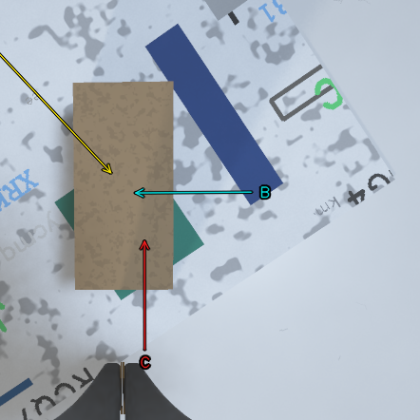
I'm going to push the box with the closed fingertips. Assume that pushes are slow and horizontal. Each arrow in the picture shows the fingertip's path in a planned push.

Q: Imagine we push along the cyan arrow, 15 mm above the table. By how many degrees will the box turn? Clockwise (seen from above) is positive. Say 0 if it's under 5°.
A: 0

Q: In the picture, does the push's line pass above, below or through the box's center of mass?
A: Through it

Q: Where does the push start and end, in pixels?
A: From (251, 192) to (135, 192)
